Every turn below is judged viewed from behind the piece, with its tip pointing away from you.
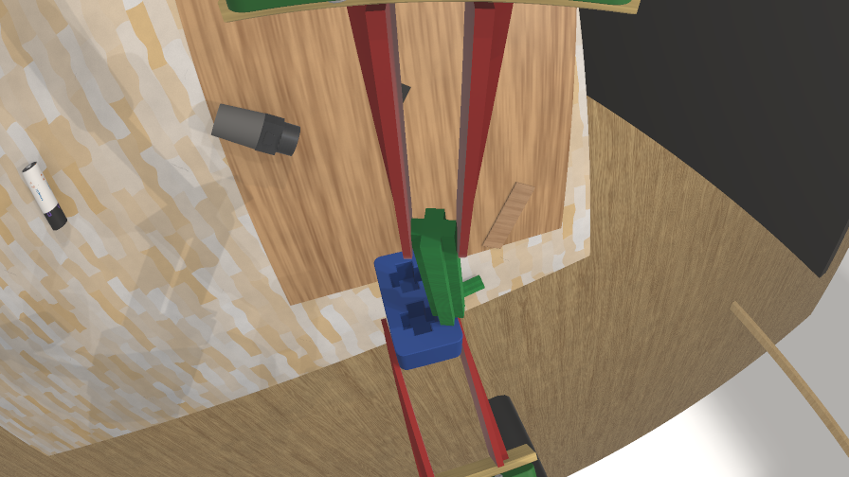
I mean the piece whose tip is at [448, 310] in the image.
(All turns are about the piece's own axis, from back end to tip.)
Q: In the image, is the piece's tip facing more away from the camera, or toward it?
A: Away
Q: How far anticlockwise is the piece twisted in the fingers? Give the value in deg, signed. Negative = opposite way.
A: -8.0
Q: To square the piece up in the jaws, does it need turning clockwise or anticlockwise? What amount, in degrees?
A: Anticlockwise, 8.0 degrees
